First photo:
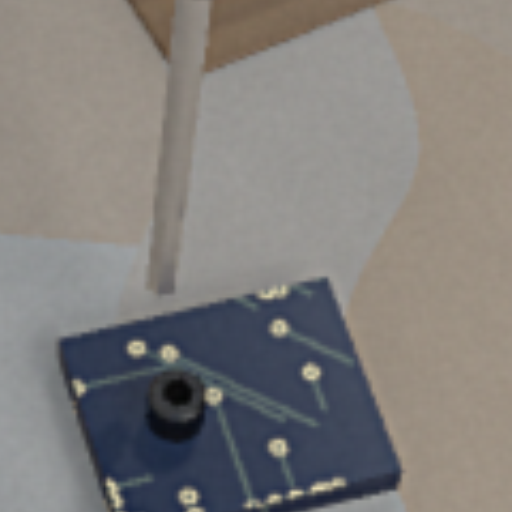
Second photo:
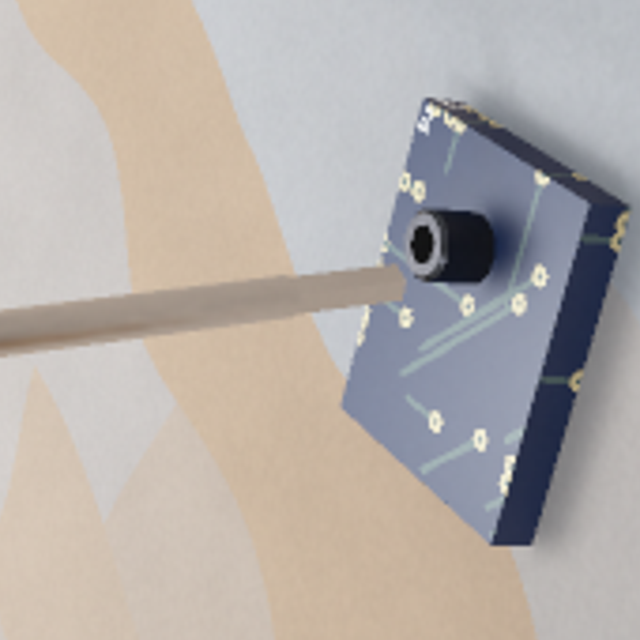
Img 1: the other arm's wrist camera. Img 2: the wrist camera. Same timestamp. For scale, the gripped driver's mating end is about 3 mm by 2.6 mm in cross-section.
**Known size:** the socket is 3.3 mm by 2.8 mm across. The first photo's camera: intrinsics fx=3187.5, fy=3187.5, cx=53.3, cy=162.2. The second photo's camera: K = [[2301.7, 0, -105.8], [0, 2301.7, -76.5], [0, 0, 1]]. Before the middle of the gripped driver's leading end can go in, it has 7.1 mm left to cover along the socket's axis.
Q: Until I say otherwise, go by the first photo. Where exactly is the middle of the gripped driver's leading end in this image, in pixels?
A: [161, 286]
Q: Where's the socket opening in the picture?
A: [177, 392]
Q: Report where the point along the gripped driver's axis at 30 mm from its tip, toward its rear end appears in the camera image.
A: [188, 47]
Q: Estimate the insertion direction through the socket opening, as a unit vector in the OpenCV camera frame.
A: [-0.02, 0.56, 0.83]
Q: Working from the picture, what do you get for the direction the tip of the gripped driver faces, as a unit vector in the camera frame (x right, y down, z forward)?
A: [-0.05, 0.71, 0.70]
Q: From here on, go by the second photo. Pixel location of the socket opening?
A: [422, 244]
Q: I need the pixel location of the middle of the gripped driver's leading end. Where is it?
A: [393, 282]
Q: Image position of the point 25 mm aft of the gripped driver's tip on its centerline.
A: [110, 319]
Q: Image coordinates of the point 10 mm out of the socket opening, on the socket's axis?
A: [309, 235]
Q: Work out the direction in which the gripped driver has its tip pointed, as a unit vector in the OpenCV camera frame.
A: [0.86, -0.02, 0.51]
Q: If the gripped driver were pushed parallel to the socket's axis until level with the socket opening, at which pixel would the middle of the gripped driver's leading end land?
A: [476, 288]
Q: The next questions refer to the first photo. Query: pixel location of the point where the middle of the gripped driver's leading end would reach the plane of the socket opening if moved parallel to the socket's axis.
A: [157, 326]
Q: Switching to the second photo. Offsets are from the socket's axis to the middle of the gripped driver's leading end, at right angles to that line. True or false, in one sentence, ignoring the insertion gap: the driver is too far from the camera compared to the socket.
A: False, it is not too far from the camera.
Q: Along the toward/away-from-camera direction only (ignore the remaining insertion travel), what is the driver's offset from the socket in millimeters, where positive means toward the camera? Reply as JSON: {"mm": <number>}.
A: {"mm": 6.8}
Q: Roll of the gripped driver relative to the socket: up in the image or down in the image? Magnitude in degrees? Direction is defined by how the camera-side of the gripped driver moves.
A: Unclear from this view: somewhere between 17° up and 16° down. A closer look or another angle would help.
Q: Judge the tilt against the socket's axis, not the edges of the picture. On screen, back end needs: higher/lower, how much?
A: Higher, 8°
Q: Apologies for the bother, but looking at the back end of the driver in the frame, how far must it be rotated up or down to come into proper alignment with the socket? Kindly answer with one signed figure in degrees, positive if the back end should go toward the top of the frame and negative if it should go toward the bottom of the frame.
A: +8°
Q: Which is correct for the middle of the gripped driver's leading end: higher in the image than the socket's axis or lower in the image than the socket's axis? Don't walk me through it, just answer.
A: Lower
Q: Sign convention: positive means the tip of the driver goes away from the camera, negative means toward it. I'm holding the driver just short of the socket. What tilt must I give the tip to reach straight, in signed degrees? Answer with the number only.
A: -8
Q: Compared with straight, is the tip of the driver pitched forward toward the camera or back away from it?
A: The tip is pitched back away from the camera.
